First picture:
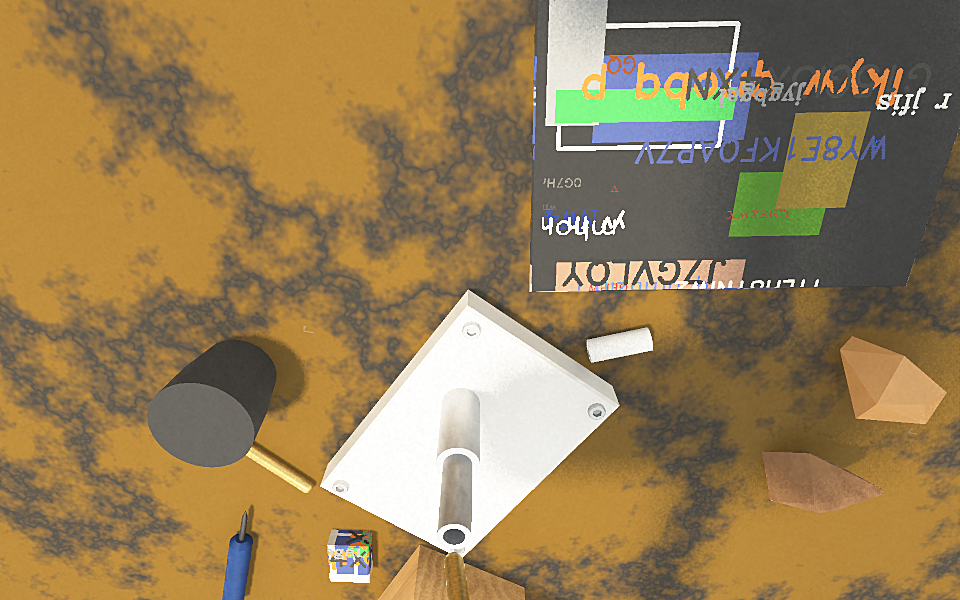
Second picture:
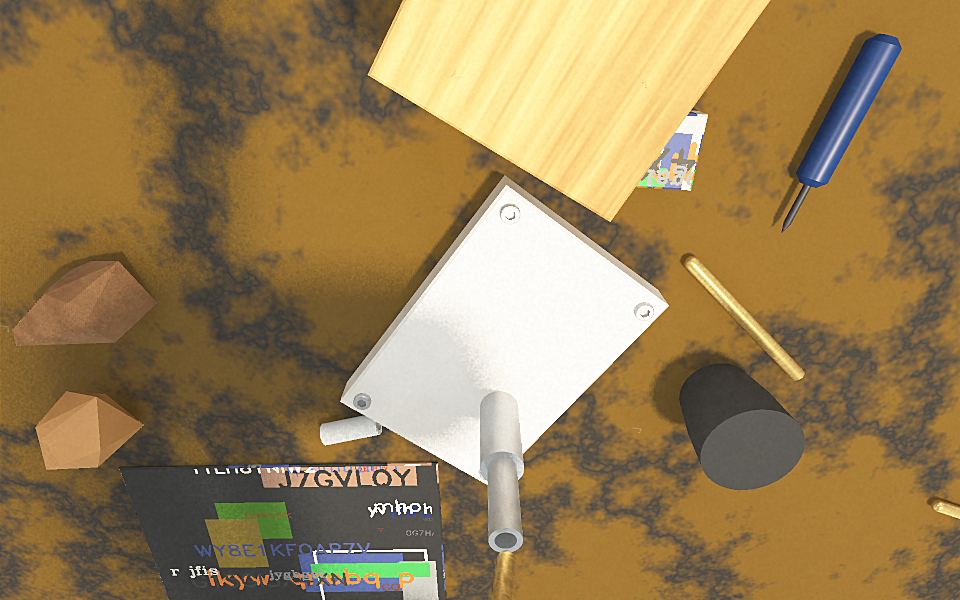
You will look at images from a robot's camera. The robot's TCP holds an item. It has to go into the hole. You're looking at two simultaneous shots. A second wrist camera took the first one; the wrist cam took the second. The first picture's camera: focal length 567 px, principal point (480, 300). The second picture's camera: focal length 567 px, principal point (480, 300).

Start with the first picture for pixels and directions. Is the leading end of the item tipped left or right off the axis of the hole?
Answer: Left
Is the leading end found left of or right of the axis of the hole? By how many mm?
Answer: Left, 0.1 mm
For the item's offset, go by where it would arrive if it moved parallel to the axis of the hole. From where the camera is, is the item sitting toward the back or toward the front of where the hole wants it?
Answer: back
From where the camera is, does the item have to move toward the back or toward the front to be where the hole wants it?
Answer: front
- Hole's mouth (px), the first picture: (454, 536)
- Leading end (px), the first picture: (452, 554)
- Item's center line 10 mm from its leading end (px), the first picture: (457, 592)
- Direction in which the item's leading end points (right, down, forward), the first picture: [-0.16, -0.42, 0.89]
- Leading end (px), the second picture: (507, 553)
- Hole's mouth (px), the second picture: (505, 540)
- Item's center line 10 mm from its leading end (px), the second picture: (502, 591)
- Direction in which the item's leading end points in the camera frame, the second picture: [0.16, -0.44, 0.89]
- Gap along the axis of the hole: 4.4 mm
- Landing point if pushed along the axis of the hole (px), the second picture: (506, 537)
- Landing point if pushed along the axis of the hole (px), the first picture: (453, 539)
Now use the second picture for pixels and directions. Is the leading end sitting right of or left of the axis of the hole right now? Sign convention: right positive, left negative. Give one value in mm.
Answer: +0.2
